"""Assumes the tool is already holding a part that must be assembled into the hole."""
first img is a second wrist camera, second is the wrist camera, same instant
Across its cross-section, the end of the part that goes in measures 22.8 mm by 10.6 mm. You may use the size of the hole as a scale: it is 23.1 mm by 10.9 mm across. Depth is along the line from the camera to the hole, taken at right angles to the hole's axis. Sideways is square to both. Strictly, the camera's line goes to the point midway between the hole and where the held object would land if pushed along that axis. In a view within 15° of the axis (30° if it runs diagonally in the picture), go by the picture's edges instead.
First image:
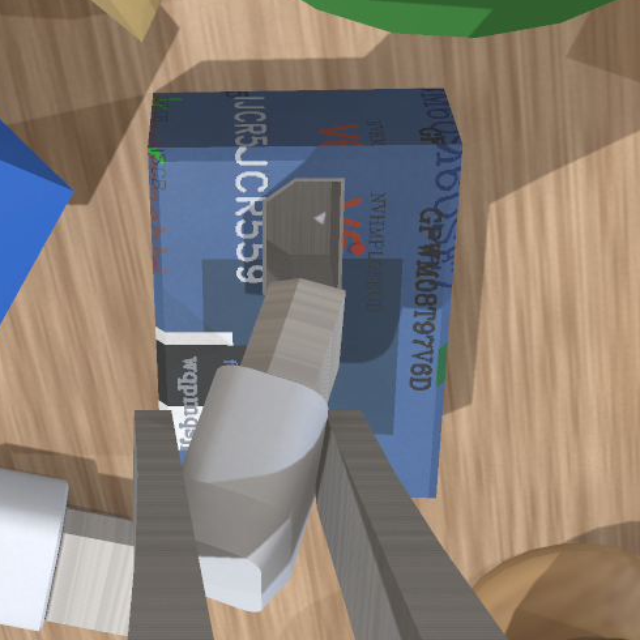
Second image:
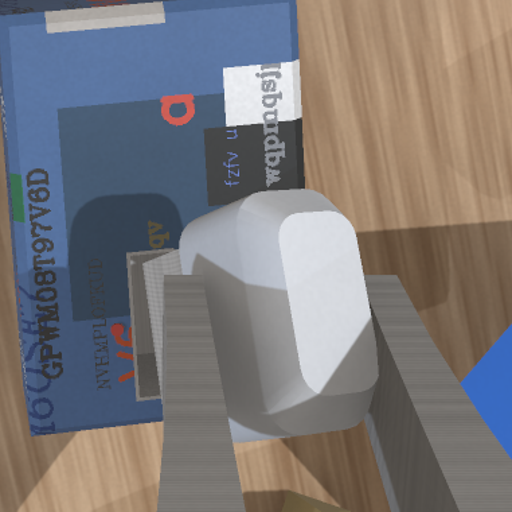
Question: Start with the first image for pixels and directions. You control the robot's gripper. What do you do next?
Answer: Tilt the part's rear end 21° right and 25° to the near side, pivoting on its tip. Roll it 4° counterclockwise, as seen from its rear end. Shift the part 0.003 m to the near side. Then push it straight in.
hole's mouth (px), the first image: [302, 247]
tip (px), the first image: [306, 318]
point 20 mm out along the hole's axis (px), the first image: [310, 324]
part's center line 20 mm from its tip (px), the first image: [264, 442]
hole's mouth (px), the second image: [169, 323]
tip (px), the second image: [185, 340]
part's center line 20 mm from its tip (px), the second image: [252, 322]
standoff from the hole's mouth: 0.014 m
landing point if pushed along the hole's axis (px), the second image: [169, 304]
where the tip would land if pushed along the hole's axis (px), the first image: [301, 265]

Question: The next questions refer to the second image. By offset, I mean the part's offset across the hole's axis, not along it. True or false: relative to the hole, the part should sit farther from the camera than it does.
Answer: True

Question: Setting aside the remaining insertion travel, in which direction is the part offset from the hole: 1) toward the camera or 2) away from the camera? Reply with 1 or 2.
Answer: 1
